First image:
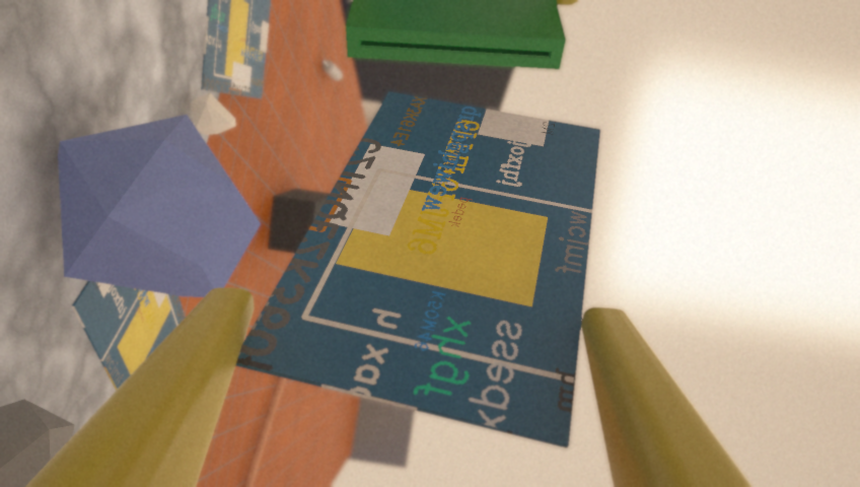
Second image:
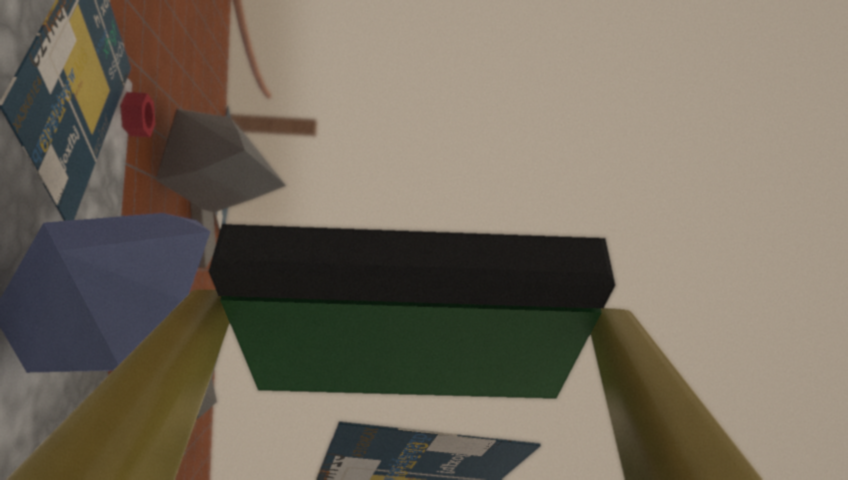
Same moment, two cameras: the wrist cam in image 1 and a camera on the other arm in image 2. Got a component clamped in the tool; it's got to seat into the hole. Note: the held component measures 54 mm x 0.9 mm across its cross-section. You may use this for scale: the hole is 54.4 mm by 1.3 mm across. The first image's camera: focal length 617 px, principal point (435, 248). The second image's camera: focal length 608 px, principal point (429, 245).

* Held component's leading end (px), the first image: (492, 110)
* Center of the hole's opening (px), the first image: (454, 49)
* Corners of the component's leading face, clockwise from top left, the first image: (394, 91), (595, 127), (594, 130), (394, 94)
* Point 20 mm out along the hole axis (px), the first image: (454, 86)
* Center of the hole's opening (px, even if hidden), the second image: (409, 375)
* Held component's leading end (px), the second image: (443, 433)
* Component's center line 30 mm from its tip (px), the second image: (414, 470)
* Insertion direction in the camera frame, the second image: [0.05, -0.61, -0.79]
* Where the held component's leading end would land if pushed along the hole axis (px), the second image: (453, 379)
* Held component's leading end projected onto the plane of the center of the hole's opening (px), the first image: (488, 48)
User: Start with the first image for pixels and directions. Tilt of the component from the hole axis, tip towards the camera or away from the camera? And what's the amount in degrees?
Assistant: Away, 2°
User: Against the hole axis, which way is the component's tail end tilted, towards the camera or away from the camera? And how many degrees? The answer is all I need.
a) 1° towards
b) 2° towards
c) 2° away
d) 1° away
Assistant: b
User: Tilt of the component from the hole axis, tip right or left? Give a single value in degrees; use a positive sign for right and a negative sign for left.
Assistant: +12
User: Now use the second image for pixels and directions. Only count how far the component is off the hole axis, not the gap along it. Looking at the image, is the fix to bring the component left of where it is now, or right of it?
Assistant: The fix is to bring it left.
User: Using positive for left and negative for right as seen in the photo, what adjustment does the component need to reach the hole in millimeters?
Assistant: +9.5 mm
